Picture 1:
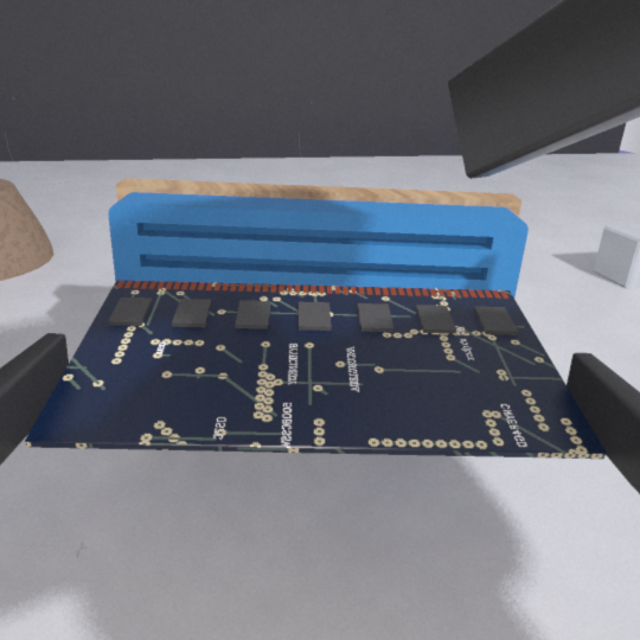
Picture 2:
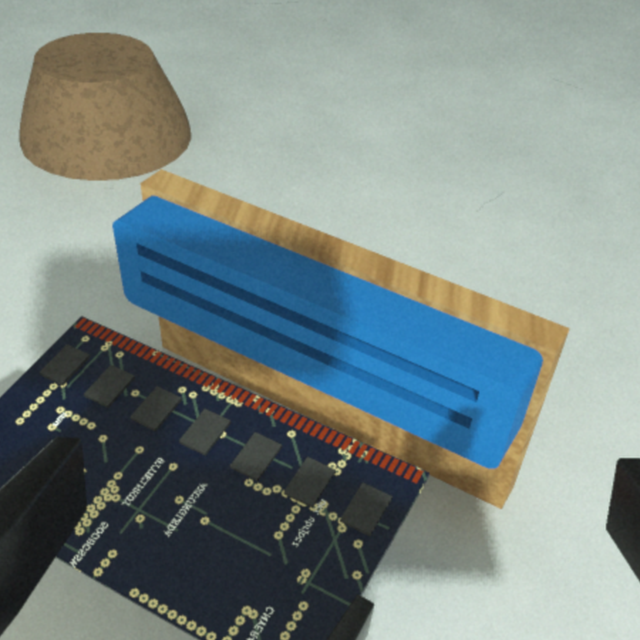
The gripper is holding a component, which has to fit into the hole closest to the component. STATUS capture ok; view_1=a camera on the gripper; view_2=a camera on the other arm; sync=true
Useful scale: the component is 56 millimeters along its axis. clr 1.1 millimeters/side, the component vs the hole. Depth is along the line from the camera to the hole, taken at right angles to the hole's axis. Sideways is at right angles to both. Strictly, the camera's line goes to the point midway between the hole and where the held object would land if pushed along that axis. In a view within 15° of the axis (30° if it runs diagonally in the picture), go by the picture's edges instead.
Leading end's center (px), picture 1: [314, 287]
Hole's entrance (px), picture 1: [313, 267]
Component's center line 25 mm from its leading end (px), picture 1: [315, 345]
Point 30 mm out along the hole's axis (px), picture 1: [312, 309]
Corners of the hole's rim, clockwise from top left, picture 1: [141, 254], [486, 267], [484, 280], [142, 266]
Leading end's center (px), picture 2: [242, 389]
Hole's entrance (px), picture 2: [293, 344]
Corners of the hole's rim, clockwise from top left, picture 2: [141, 271], [470, 417], [467, 428], [143, 282]
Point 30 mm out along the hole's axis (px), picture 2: [225, 414]
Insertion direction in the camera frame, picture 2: [0.51, -0.60, 0.61]
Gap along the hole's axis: 23.2 mm
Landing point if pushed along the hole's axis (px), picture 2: [294, 336]
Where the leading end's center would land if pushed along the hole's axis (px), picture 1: [314, 257]

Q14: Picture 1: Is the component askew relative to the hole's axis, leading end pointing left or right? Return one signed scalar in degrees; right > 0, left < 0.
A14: -1

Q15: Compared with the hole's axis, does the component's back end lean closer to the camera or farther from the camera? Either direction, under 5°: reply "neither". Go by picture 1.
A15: Farther

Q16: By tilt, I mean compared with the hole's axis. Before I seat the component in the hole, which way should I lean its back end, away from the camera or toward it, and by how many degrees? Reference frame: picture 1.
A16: Toward the camera, by 8 degrees.

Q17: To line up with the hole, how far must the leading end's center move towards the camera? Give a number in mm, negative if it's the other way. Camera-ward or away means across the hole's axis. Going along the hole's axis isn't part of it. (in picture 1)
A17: -2.9

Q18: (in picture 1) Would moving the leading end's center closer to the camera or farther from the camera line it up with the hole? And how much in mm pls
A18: 2.9 mm farther
